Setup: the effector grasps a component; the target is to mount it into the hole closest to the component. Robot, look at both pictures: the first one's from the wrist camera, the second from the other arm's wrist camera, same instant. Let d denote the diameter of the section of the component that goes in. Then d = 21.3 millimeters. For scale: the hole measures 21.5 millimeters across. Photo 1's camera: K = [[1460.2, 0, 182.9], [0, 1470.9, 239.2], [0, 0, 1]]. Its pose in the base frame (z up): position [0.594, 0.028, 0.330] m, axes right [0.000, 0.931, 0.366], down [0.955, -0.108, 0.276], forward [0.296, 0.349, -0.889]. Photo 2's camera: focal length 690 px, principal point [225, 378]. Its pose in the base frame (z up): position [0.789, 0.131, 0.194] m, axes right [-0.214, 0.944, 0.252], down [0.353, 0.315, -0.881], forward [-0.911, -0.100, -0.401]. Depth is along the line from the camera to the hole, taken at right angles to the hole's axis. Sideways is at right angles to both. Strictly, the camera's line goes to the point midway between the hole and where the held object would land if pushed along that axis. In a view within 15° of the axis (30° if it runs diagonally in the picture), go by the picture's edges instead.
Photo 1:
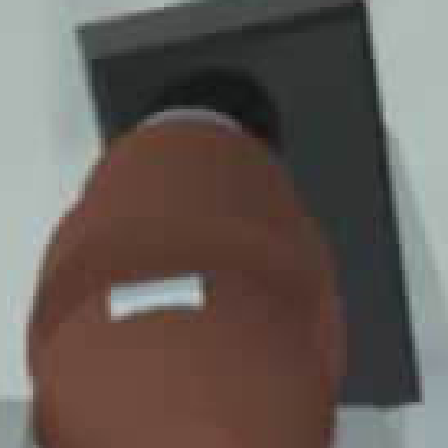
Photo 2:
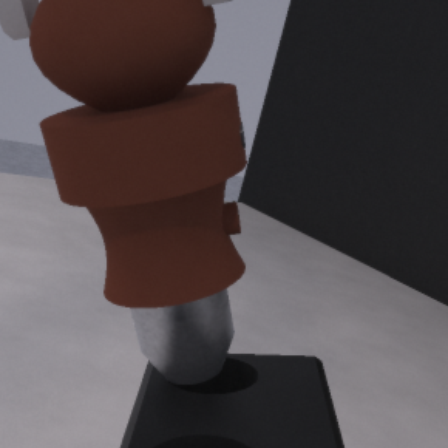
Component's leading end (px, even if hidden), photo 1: [189, 153]
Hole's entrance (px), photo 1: [213, 136]
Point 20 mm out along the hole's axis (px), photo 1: [236, 176]
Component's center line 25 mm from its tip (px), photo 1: [188, 228]
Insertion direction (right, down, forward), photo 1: [-0.15, -0.34, 0.93]
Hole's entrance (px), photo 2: [211, 374]
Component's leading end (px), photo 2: [193, 369]
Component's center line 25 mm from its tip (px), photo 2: [172, 267]
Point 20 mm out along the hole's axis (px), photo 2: [213, 290]
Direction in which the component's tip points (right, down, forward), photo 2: [0.16, 0.86, 0.48]
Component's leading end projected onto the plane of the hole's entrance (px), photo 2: [193, 375]
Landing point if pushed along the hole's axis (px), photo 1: [188, 150]
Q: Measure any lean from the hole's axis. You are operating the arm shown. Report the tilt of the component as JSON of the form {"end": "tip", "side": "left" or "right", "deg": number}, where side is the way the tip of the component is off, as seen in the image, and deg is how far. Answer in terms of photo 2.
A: {"end": "tip", "side": "right", "deg": 11}
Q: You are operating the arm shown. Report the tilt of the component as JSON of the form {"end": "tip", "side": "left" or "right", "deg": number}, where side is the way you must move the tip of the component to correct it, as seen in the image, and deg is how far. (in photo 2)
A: {"end": "tip", "side": "left", "deg": 11}
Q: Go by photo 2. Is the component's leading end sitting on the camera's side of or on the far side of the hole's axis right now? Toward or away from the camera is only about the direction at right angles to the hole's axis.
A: Camera's side
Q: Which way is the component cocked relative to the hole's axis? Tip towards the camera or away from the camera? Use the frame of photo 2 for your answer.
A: Away
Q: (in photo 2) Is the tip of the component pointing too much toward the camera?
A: No
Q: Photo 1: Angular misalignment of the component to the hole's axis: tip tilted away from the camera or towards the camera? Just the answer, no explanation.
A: Towards
